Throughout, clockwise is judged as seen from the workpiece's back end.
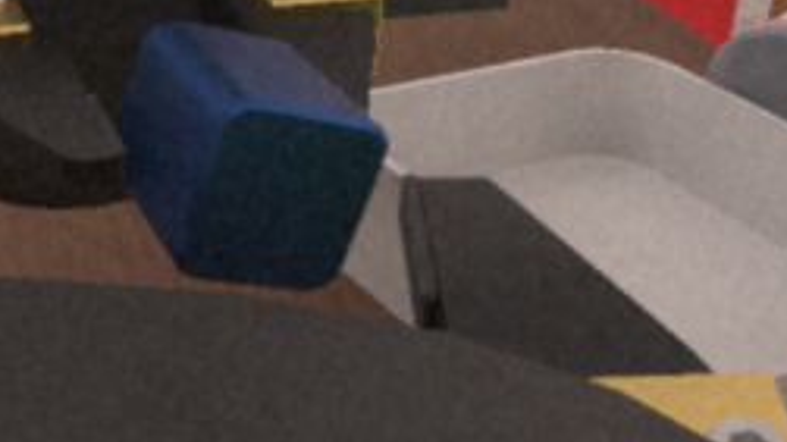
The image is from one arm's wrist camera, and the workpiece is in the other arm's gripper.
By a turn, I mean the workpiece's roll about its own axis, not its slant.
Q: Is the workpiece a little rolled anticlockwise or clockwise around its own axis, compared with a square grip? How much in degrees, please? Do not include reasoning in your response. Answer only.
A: 17° anticlockwise
